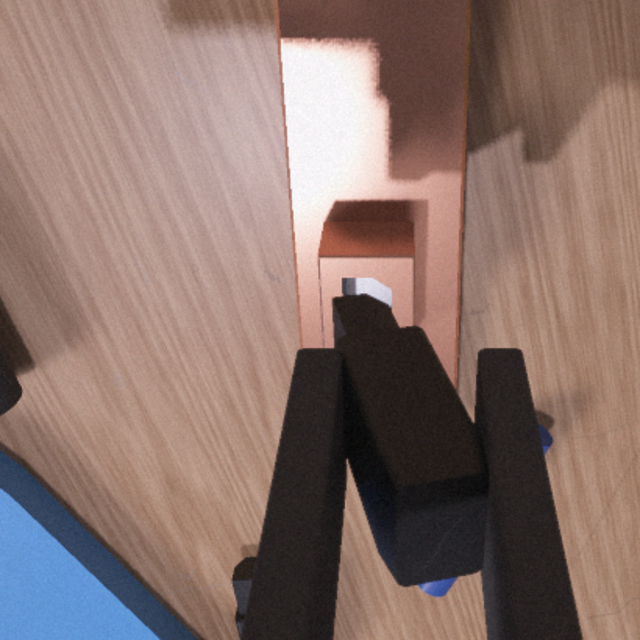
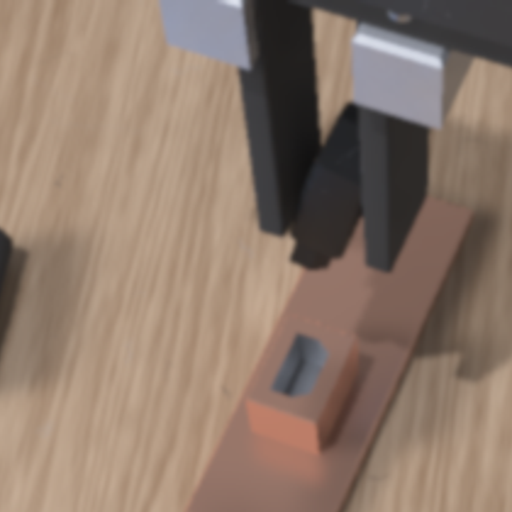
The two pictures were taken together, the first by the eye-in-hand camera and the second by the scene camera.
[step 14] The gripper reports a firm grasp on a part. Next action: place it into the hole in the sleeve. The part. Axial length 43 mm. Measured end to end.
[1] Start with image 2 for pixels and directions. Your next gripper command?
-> Tilt the part's tail end 11.9 deg left and 9.2 deg away from the camera, pivoting on its tip. Move the part 0.7 cm left and 1.2 cm towards the camera. Then push it straight in.
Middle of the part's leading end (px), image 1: [361, 338]
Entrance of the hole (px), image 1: [367, 317]
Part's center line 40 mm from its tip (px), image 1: [436, 516]
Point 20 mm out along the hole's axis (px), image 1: [363, 373]
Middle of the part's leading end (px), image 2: [319, 240]
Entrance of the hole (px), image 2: [301, 367]
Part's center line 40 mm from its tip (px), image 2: [355, 150]
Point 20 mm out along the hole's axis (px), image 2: [296, 322]
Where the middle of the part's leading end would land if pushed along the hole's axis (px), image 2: [326, 319]
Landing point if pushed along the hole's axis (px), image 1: [368, 248]
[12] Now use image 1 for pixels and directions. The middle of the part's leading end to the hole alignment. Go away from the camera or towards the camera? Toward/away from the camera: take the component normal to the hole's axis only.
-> Away
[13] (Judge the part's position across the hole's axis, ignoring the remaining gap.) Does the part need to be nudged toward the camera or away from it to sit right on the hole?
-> Away from it
